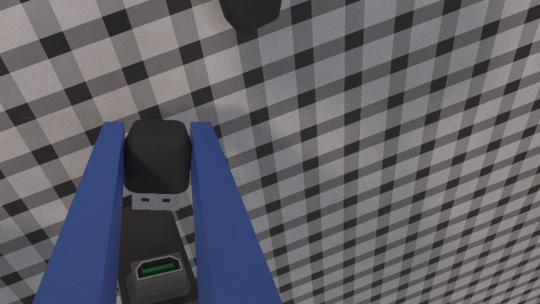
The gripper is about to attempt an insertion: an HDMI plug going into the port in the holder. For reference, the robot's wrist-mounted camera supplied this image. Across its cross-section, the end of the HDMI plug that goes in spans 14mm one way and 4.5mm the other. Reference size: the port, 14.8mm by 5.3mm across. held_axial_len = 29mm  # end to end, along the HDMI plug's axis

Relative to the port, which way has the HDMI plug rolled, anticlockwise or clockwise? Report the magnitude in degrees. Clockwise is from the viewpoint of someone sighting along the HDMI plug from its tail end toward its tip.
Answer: clockwise, 14°
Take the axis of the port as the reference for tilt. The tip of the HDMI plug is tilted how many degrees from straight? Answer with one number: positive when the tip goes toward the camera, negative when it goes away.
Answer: +5°
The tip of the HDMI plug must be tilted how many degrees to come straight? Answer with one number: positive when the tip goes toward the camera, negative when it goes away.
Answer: -5°
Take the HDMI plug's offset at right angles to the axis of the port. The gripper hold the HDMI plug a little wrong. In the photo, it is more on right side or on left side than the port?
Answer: Left side
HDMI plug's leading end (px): (155, 205)
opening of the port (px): (158, 266)
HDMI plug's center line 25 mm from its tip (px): (158, 138)
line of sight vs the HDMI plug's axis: 45°
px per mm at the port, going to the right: 2.9
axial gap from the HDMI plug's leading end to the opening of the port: 32.4 mm
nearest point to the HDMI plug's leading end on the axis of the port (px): (158, 204)
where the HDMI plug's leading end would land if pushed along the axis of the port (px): (155, 267)
